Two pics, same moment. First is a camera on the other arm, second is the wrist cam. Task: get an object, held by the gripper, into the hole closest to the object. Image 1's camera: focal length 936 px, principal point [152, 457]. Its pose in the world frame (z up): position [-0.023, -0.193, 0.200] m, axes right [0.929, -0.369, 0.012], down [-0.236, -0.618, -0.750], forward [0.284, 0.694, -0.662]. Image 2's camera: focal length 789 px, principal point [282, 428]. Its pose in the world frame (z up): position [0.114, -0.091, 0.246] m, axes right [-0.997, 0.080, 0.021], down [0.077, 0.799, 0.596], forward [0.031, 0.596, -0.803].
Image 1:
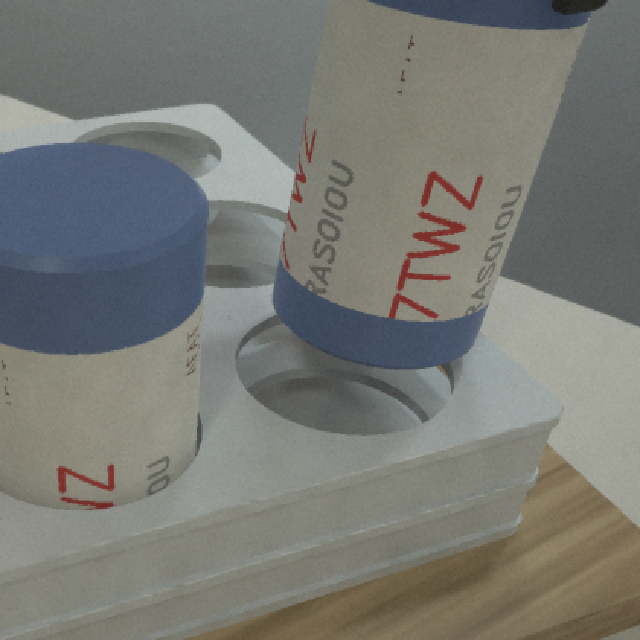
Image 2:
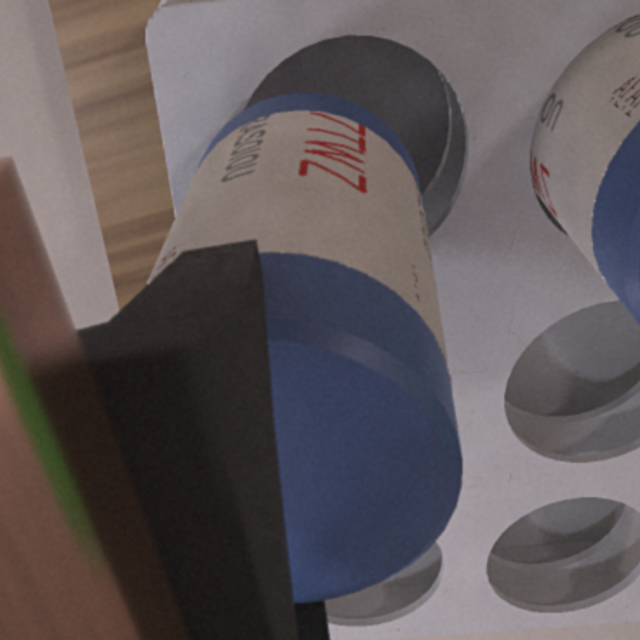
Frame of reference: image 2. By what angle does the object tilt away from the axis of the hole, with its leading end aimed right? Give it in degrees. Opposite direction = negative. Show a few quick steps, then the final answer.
Leading end at [306, 208]
50 mm back along its center line: [292, 315]
If it were straight, that would be at [318, 307]
The difference has a component of 27.2 px left
At about 5.33 px/mm, that's 27.2 / 5.33 = 5.1 mm
Its rear end leans asin(5.1 / 50) = 6° that way, so its leading end points right
Final answer: 6

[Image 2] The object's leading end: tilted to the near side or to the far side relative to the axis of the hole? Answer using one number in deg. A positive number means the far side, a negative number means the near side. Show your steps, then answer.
Leading end at [306, 208]
50 mm back along its center line: [292, 315]
If it were straight, that would be at [318, 307]
The difference has a component of 3.2 px to the far side
At about 4.74 px/mm, that's 3.2 / 4.74 = 0.7 mm
Its rear end leans asin(0.7 / 50) = 1° that way, so its leading end points to the near side
Final answer: -1

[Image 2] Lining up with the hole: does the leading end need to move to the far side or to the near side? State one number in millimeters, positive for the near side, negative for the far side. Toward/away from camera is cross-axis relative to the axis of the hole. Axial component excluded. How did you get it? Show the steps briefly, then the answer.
Image 2: leading end at [306, 208], hole at [350, 164]
Image 1: leading end at [371, 318], hole at [343, 365]
Let g be the gap along the axis, d the offset away from image 2's camera, and s the offset to the right in image 2
s ≈ -12.2 mm
In image 2 it looks 6.4 mm out along the axis: 0.33 g + 0.94 d + 0.09 s = 6.4
In image 1 it looks 13.4 mm out along the axis: 0.82 g + 0.41 d - 0.4 s = 13.4
Solving: g = 7.8 mm, d = 5.3 mm
Final answer: 5.3

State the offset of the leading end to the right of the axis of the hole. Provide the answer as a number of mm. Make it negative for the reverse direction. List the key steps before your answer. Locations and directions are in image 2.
Leading end at [306, 208], hole at [350, 164]
Gap along the axis ≈ 7.7 mm
Pushed straight in, it lands at [305, 196]
Its miss has a component of 50.6 px left
Scale that way ≈ 4.15 px/mm
Offset = 50.6 / 4.15 = 12.2 mm
Final answer: -12.2

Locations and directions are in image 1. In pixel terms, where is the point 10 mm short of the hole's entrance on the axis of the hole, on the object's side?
[349, 333]

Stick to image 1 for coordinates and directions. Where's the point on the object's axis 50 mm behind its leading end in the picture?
[422, 129]

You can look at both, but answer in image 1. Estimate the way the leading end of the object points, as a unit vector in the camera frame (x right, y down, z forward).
[-0.09, 0.79, 0.61]

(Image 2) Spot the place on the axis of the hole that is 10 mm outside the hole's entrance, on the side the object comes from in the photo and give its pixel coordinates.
[354, 178]

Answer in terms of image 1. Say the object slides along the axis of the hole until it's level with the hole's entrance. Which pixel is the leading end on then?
[366, 342]

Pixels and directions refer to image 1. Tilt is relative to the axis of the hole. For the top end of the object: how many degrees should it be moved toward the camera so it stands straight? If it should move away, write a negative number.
+5°

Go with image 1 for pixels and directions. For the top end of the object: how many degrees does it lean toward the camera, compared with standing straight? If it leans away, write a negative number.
-5°
